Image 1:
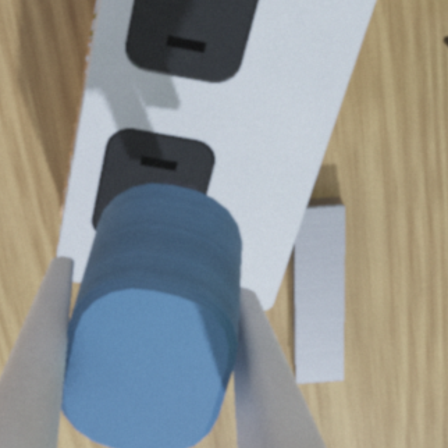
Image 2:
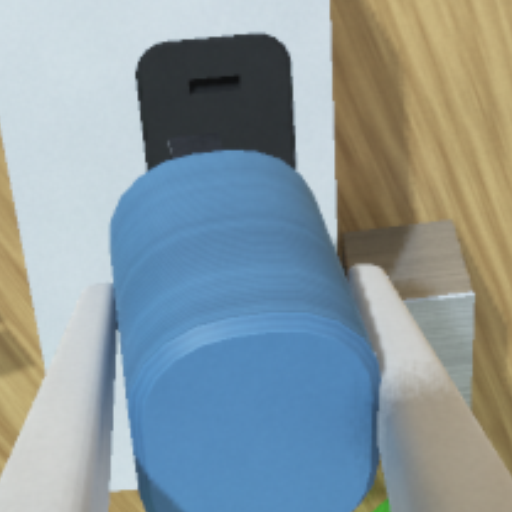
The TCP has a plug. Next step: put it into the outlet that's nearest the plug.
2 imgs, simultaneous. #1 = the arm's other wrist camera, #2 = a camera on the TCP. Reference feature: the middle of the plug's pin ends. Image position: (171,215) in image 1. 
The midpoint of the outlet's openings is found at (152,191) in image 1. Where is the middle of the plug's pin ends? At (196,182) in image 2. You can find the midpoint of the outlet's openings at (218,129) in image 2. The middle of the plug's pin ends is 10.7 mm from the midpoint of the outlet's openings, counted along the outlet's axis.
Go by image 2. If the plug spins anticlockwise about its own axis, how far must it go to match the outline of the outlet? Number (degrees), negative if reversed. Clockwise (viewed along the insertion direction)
0.8

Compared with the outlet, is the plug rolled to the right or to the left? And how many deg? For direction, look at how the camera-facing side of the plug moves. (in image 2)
right, 0.8 deg
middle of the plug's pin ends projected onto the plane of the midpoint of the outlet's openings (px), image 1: (171,182)

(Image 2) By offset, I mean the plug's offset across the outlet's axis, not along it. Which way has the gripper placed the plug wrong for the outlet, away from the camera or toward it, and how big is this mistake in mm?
Away from the camera, 3 mm.
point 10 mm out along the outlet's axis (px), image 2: (220,159)
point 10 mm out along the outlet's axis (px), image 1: (151,222)
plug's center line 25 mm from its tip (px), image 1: (159,285)

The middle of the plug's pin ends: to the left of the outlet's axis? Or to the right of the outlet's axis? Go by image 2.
left

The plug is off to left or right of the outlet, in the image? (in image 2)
Left

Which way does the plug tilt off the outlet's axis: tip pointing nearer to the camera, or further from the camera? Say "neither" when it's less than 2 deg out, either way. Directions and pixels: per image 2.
nearer
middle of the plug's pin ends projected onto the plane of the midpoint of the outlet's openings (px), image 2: (196,149)
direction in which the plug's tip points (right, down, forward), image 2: [-0.11, -0.60, 0.79]
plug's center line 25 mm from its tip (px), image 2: (223,295)

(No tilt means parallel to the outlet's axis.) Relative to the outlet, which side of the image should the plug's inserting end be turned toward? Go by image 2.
Right

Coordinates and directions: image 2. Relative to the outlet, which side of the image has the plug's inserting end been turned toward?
Left

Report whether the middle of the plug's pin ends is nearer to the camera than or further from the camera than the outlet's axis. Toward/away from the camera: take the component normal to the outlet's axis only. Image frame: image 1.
nearer

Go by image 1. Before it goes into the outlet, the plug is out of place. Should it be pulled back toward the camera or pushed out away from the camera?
Pushed out

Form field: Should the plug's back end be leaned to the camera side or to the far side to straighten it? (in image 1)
The back end should be leaned 7.6° to the far side.

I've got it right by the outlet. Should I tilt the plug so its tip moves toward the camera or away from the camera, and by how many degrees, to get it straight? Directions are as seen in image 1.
Tip toward the camera, 7.6°
